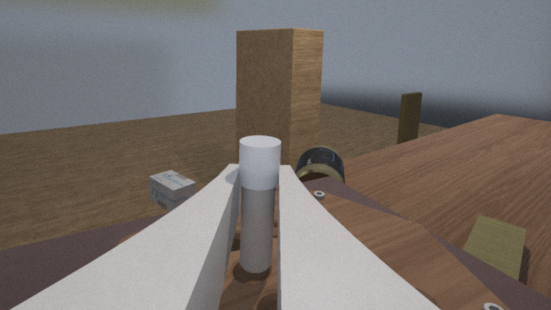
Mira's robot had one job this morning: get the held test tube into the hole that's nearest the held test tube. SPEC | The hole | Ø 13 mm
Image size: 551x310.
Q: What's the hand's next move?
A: Move the held test tube 1.5 mm to the left and 2.0 mm away from the viewer. Then push it straight in.
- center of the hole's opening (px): (251, 268)
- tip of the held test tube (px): (255, 263)
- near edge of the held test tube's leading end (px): (255, 273)
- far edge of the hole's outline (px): (251, 256)
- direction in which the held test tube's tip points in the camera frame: [-0.05, 0.98, 0.17]
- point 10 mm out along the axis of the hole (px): (251, 242)
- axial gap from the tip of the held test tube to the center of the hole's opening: 3.6 mm
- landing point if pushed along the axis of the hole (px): (255, 272)
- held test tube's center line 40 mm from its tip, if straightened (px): (257, 151)
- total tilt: 1°
